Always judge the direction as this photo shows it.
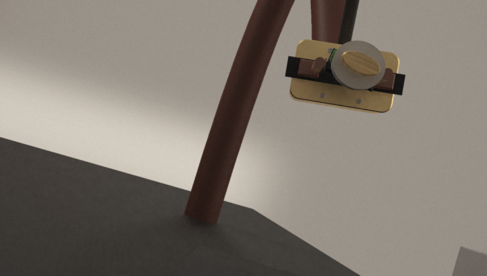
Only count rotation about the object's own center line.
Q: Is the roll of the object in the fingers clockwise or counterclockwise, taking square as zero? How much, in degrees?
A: 15.7° clockwise
